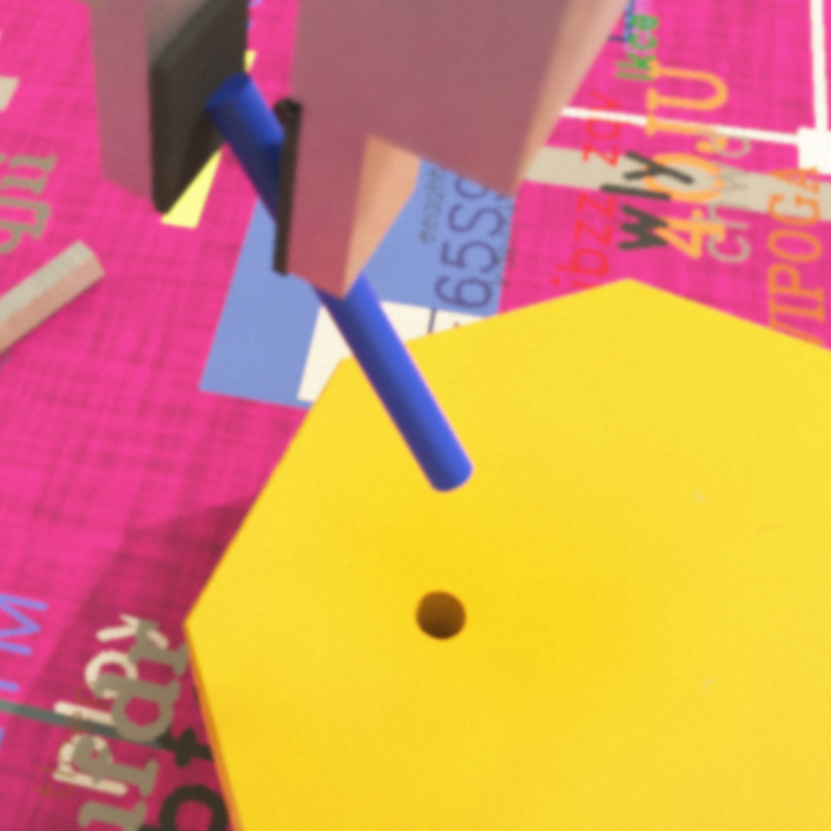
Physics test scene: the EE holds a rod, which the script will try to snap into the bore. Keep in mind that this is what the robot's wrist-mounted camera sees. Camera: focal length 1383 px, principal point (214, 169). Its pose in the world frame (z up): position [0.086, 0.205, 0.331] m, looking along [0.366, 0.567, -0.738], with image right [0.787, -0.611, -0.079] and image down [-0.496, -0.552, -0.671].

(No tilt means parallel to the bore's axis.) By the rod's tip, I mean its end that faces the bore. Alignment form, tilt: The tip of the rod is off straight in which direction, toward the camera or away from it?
The tip is off straight by 14° toward the camera.
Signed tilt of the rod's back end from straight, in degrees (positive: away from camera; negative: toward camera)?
+14°
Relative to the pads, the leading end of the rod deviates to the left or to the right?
Right
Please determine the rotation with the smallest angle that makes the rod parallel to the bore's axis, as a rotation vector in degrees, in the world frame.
[30, 8, 0]
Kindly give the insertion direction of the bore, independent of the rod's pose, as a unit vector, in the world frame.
[0.00, 0.00, -1.00]
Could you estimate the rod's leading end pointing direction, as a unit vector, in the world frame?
[0.13, -0.49, -0.86]
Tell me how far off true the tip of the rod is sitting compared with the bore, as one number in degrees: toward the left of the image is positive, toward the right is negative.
-27°
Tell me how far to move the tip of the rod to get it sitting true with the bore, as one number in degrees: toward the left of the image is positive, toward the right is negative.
27°
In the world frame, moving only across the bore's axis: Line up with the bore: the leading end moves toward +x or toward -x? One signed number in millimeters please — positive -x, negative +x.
-0.6
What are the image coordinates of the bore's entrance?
(440, 615)
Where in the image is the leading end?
(450, 474)
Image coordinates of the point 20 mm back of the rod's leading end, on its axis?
(357, 313)
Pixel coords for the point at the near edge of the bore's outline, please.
(438, 639)
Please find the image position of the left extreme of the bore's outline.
(414, 611)
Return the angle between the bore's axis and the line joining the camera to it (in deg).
25
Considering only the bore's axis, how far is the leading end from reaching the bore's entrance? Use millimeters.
31.1 mm
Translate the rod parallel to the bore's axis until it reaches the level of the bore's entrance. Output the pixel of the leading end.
(437, 619)
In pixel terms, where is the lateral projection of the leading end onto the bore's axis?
(454, 469)
